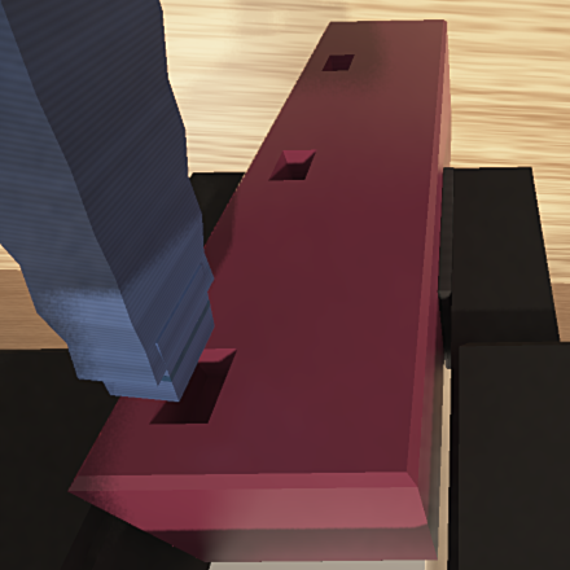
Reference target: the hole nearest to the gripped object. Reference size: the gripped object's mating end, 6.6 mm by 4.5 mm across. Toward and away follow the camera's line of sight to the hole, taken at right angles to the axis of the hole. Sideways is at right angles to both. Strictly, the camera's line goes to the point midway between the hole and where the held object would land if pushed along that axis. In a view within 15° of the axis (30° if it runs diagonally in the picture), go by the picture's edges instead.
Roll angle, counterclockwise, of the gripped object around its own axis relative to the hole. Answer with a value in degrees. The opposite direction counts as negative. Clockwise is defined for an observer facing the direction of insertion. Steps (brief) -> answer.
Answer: Across its tip, its midline runs from (135, 356) to (198, 363)
Matched to the hole, that would run from (135, 356) to (198, 363)
So it's rolled about 0°
Answer: 0

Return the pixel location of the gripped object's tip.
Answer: (167, 360)

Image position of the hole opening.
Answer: (196, 384)

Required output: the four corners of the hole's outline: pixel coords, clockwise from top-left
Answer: (185, 349), (237, 348), (207, 423), (148, 424)

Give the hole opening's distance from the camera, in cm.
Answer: 4.7 cm

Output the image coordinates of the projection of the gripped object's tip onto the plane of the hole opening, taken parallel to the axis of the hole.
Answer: (194, 389)

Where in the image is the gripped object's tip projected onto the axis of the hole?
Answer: (169, 354)

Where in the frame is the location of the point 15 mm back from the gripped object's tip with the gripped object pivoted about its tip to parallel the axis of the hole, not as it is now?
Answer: (36, 215)
